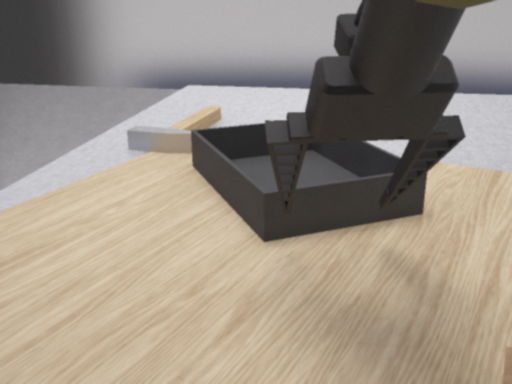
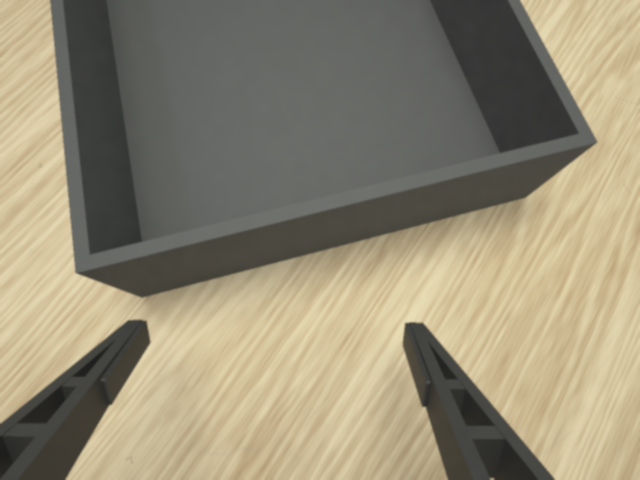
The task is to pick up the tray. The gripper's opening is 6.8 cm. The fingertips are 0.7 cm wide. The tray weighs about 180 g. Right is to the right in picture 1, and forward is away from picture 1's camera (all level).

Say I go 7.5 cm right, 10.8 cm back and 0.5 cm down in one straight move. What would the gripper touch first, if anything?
Nothing
